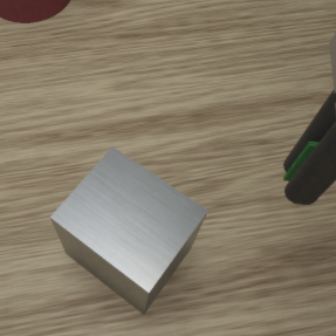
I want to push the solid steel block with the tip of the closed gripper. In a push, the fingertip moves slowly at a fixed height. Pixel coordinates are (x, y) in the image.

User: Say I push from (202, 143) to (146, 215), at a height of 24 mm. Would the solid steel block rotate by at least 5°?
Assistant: No.

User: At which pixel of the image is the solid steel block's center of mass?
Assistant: (128, 234)

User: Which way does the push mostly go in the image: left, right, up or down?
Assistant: down
